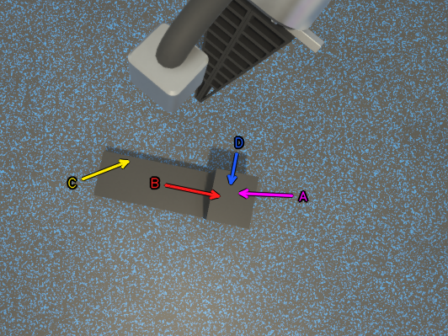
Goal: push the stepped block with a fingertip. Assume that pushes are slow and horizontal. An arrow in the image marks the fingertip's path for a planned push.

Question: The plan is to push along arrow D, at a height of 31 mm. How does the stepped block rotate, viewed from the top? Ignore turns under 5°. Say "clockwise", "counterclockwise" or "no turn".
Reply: clockwise
